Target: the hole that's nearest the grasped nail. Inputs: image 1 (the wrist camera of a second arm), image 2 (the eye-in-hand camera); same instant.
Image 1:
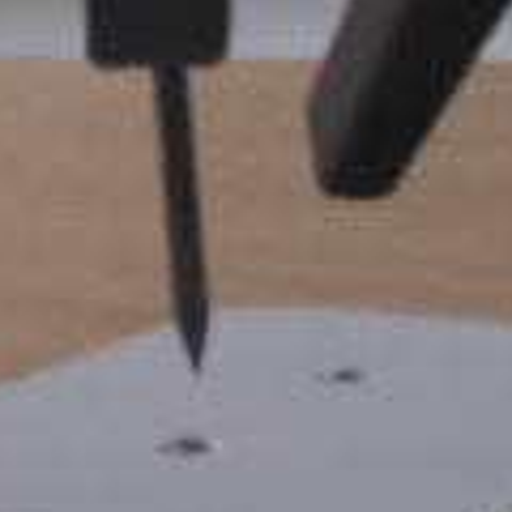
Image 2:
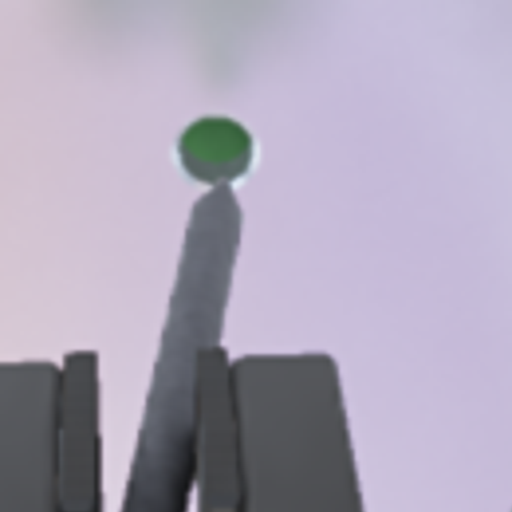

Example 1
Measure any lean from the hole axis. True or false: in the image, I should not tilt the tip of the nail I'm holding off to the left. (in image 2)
False
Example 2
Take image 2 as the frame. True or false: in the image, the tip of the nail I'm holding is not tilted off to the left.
True
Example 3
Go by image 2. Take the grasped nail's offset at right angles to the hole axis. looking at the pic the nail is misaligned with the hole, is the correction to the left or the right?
to the left
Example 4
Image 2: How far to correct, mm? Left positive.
1 mm
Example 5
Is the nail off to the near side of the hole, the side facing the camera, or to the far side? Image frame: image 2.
near
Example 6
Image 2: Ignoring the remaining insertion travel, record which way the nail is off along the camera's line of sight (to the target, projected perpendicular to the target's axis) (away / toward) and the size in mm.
Toward, 1 mm
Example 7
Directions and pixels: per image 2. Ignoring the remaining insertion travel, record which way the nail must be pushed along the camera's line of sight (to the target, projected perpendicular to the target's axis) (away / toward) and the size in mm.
Away, 1 mm
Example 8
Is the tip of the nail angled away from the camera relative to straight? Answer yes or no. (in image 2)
no
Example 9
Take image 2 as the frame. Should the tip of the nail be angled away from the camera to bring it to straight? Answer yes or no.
yes
